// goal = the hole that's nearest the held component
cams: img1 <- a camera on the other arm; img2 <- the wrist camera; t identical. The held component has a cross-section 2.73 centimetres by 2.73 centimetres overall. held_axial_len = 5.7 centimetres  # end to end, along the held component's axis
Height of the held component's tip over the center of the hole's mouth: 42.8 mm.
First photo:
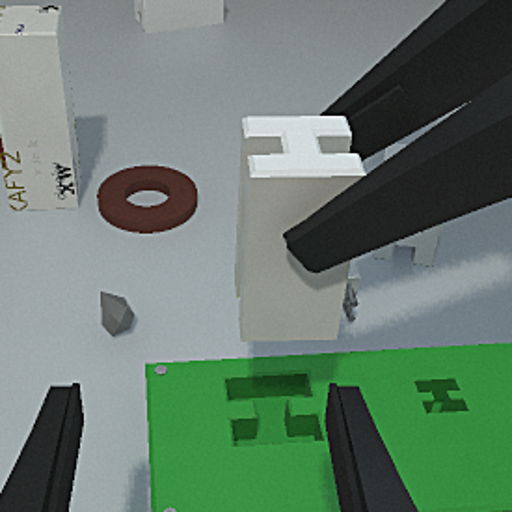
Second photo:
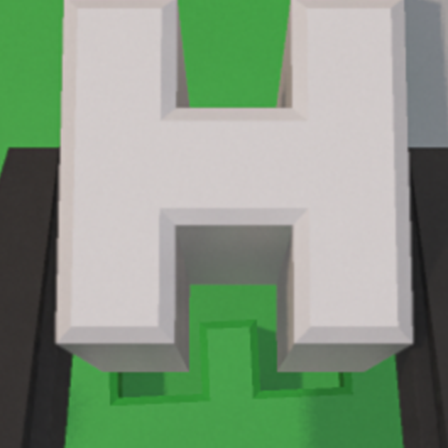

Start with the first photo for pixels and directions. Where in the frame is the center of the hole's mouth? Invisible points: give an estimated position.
(272, 406)

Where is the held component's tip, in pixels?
(282, 310)

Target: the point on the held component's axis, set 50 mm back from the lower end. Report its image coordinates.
(298, 166)

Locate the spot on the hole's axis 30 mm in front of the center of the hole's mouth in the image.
(279, 343)

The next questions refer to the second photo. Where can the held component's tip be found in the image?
(233, 242)

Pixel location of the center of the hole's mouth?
(225, 277)

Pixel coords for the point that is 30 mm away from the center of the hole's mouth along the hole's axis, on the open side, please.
(225, 253)

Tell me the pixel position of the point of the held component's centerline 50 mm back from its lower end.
(234, 176)

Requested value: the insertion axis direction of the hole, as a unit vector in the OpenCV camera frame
[0.00, 0.25, 0.97]

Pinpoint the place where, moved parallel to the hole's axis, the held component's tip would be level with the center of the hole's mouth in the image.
(232, 278)

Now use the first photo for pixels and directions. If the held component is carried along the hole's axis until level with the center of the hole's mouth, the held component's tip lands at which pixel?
(272, 404)

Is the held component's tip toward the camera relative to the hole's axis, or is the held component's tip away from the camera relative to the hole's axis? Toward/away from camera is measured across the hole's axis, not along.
away

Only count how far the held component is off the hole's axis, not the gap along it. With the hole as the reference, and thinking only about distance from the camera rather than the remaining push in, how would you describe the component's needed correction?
Closer to the camera

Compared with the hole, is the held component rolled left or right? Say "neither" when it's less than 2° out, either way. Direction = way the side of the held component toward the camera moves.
left
